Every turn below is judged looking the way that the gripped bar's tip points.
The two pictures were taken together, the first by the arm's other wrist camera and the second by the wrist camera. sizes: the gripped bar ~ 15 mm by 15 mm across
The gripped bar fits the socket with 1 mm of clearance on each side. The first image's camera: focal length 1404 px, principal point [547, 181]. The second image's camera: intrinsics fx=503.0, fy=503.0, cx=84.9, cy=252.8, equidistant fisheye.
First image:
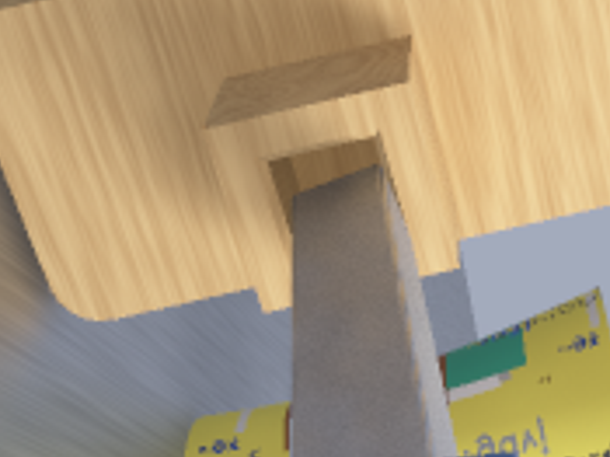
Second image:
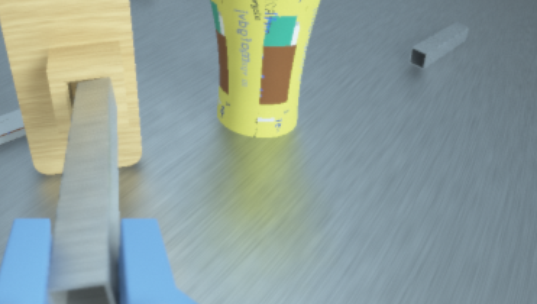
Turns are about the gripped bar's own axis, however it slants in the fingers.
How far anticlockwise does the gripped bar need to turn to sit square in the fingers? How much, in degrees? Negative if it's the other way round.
-13
